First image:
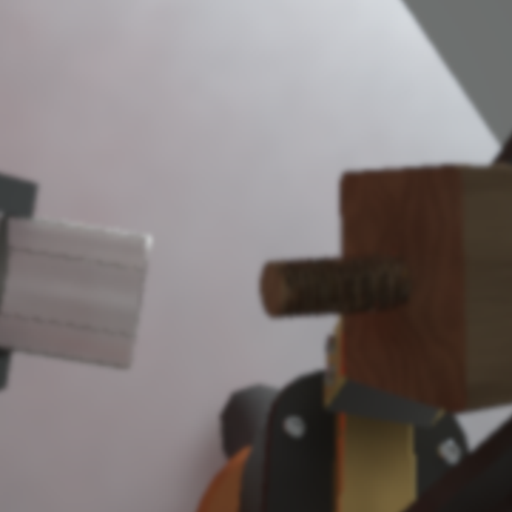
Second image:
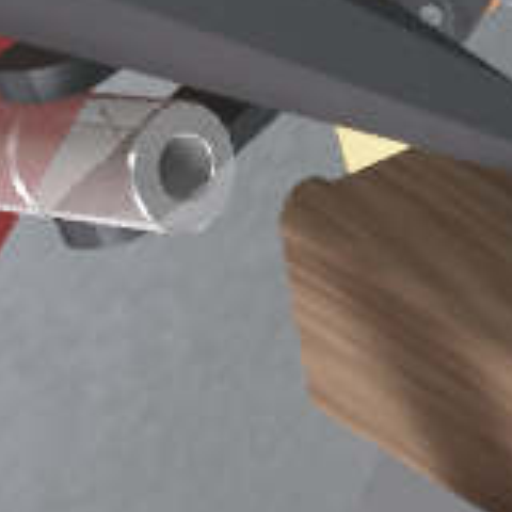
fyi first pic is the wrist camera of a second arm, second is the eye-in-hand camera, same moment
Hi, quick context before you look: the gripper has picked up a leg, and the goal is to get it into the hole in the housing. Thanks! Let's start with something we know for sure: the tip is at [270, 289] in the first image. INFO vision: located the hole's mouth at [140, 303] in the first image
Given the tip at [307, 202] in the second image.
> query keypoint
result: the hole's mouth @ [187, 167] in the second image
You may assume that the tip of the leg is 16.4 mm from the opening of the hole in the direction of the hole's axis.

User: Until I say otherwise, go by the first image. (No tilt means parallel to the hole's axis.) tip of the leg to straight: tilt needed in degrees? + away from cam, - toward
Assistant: +17.2°
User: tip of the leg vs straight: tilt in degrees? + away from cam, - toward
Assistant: -17.2°
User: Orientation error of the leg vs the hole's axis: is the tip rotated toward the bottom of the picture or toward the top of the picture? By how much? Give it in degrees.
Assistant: Down, 11.9 degrees
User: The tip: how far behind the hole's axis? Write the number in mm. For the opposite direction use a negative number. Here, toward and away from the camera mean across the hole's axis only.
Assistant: -2.4
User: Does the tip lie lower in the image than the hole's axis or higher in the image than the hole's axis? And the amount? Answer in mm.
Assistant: Higher, 4.4 mm
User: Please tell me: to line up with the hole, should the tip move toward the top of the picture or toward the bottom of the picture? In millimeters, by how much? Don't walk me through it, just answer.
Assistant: Down, 4.4 mm
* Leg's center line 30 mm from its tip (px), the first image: [468, 277]
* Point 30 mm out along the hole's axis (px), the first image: [364, 339]
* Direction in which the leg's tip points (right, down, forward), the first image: [-0.96, 0.04, -0.29]
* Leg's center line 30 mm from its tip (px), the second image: [464, 300]
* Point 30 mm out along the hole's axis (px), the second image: [376, 188]
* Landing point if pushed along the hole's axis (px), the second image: [209, 190]
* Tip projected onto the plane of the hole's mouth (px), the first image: [146, 269]
